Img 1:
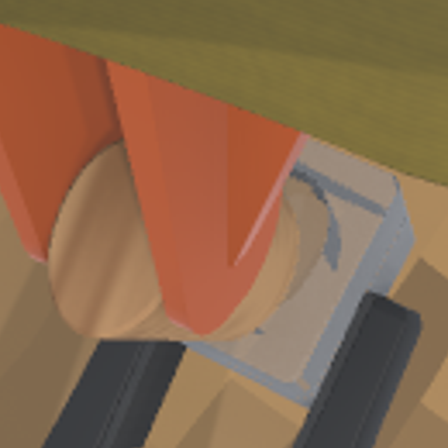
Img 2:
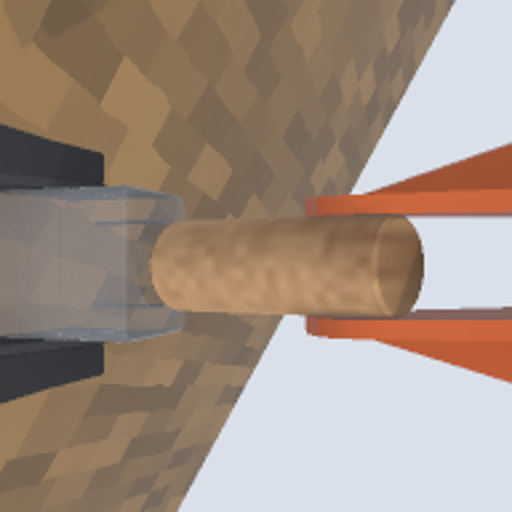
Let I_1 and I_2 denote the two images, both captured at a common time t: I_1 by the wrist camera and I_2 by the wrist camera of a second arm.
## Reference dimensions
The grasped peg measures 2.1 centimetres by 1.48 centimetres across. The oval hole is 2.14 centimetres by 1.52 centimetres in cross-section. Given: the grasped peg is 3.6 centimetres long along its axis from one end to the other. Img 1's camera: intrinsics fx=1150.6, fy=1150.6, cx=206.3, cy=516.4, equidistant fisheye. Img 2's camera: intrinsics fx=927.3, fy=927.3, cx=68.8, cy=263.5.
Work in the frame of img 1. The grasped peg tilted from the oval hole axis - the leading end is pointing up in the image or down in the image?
Up
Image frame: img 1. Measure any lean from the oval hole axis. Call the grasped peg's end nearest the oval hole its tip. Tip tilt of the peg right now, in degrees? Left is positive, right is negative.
-6°
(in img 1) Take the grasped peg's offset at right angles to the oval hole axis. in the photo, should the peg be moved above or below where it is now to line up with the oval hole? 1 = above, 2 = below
1
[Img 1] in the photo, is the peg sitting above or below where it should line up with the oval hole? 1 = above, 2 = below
2
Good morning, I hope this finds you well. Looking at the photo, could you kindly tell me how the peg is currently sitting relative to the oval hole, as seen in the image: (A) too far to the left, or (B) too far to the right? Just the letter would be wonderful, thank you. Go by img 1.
A
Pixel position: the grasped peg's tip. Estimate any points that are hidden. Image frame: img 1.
(239,262)
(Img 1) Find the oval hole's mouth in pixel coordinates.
(265,241)
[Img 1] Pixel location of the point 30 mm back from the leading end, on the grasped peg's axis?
(140,240)
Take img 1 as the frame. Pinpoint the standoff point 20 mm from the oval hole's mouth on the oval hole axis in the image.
(228,189)
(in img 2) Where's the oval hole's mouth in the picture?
(158,264)
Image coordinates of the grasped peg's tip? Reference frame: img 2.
(182,265)
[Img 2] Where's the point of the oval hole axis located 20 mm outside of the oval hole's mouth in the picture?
(275,264)
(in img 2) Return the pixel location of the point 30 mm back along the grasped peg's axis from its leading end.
(362,266)
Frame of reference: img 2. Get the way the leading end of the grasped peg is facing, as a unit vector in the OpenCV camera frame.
[-0.79, 0.00, 0.61]
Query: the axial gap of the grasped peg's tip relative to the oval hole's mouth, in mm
5.9 mm
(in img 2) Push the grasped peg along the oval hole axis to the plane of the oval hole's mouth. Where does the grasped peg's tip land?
(148,265)
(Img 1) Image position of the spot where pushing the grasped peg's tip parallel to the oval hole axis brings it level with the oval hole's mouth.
(250,275)
